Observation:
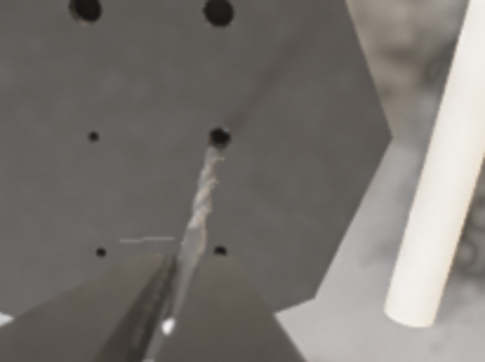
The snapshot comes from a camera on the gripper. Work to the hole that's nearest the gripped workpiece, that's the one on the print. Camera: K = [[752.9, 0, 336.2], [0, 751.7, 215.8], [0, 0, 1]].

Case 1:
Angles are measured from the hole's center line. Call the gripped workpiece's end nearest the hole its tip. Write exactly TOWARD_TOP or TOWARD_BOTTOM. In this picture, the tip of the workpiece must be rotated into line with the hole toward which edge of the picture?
TOWARD_BOTTOM
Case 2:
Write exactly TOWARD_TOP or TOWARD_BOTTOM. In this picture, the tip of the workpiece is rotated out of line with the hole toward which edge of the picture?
TOWARD_TOP
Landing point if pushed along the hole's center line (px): (216, 149)
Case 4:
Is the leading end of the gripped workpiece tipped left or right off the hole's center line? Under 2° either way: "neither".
Right
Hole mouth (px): (219, 139)
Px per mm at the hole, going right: 4.3
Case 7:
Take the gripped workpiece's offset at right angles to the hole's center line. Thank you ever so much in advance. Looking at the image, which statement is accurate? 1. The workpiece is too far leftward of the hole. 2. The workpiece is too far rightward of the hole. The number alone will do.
1
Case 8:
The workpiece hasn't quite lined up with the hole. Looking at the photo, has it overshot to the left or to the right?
It has overshot to the left.
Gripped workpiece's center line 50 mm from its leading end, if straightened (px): (202, 225)
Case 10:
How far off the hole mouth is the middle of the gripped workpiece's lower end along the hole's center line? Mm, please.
Hard to tell from nearly end-on: probably 0 to 10 mm. A side view would help.
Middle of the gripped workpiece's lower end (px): (215, 153)
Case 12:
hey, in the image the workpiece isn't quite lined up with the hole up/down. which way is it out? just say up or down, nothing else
down
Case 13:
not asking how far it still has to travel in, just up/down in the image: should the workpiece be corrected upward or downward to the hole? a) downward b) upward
b
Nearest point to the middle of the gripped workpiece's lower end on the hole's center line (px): (218, 143)
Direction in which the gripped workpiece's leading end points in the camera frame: [-0.03, -0.53, 0.85]
